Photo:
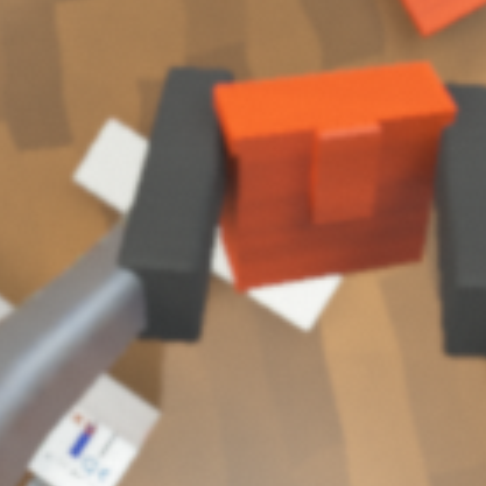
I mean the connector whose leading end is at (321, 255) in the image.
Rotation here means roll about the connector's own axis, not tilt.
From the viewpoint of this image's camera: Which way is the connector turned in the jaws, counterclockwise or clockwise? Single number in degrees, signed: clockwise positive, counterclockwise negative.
-19
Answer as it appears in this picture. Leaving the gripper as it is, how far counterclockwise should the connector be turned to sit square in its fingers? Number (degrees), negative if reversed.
-19
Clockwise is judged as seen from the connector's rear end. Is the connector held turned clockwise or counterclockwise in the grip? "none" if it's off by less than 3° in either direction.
Counterclockwise
